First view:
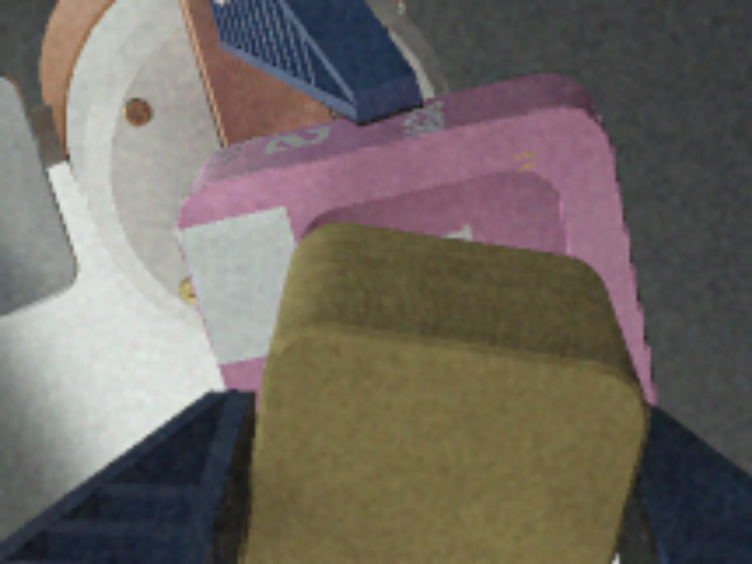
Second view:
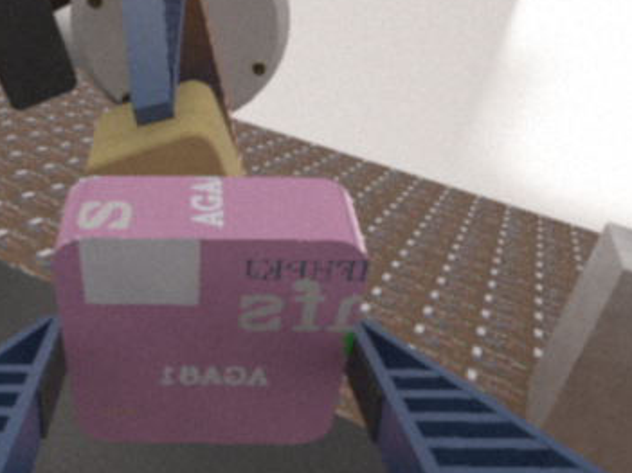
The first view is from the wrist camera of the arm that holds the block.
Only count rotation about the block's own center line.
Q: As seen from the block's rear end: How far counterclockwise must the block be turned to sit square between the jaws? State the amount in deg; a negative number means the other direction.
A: 7
